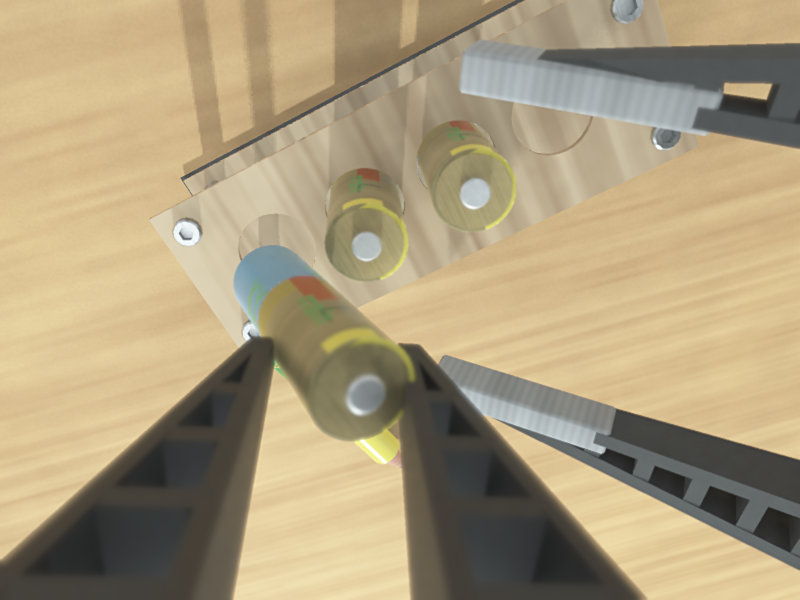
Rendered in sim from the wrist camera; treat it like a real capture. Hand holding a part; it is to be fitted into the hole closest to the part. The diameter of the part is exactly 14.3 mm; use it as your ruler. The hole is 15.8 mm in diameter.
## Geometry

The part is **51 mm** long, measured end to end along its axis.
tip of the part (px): [270, 281]
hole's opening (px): [277, 250]
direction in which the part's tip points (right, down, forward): [-0.39, -0.30, 0.87]
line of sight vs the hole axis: 22 deg
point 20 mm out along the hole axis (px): [265, 291]
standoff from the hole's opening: 11 mm
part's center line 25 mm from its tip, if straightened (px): [252, 345]
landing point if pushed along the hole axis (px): [276, 260]
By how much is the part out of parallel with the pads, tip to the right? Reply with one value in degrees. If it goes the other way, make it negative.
-20
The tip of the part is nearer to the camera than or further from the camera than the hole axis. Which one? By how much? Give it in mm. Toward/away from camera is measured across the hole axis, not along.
further, 2 mm
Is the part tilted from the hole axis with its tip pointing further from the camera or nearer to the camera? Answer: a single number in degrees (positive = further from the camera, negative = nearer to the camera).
13
